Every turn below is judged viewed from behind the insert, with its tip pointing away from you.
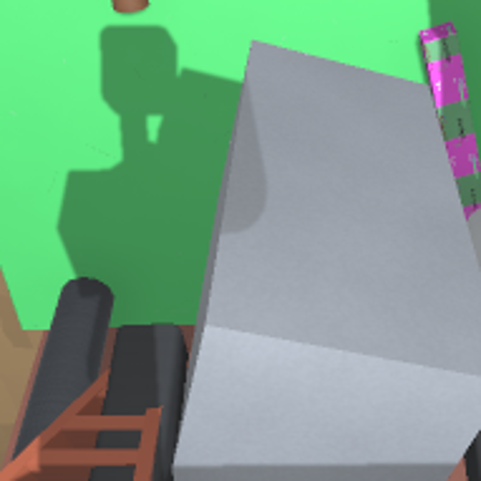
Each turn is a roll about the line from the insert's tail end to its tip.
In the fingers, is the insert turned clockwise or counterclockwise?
clockwise
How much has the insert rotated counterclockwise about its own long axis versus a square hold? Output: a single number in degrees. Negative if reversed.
-16
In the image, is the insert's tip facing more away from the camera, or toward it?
away
